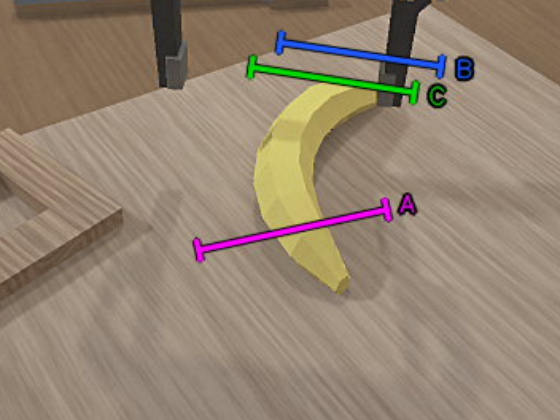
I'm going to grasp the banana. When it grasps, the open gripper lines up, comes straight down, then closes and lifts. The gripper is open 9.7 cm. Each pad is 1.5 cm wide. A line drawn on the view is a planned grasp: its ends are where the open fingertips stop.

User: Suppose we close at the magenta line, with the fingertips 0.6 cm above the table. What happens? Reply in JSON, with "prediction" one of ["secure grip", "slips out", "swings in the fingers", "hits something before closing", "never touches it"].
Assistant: {"prediction": "secure grip"}
